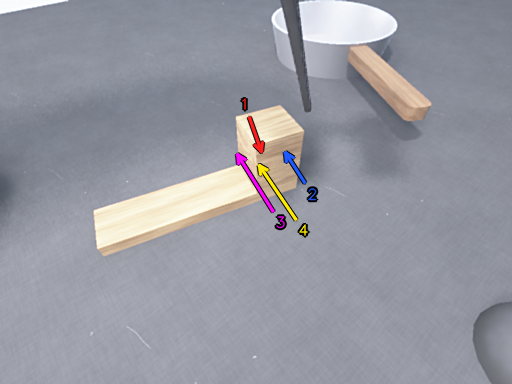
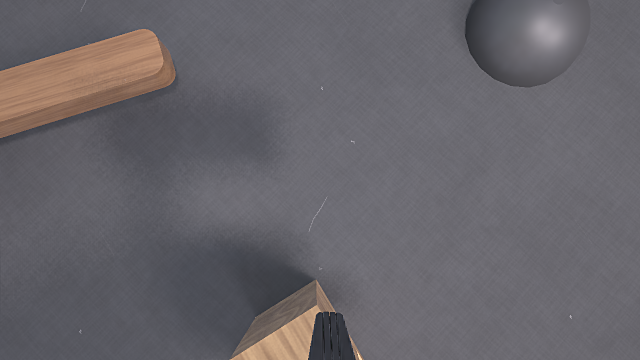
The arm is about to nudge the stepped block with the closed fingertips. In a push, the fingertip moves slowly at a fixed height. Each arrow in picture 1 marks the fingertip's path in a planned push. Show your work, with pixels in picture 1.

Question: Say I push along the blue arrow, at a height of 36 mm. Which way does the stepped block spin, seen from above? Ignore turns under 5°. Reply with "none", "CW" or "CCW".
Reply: Center of mass: (235, 173)
Path: (304, 182) to (285, 152)
Looking along the push, its line passes 40 mm right of the center of mass.
Pushing on the right turns it counterclockwise.
Answer: CCW
